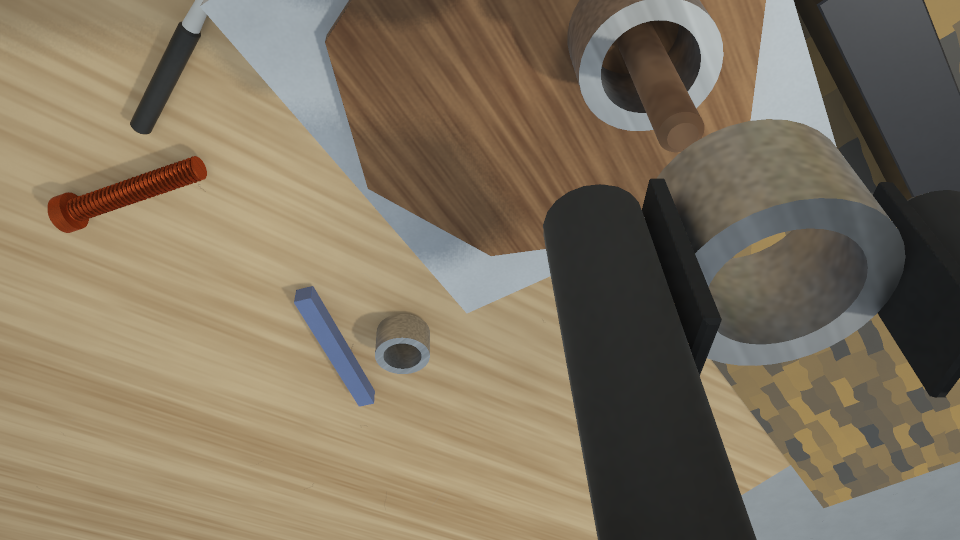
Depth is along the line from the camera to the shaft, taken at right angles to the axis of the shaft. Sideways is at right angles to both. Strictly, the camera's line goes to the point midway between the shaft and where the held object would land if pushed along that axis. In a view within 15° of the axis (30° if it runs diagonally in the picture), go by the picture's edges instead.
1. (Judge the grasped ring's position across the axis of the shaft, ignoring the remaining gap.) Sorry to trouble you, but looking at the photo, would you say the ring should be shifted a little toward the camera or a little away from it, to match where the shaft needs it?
away
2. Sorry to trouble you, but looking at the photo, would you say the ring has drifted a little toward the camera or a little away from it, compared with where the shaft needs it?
toward
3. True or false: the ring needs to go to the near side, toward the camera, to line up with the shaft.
False
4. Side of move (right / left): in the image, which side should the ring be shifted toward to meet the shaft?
Left
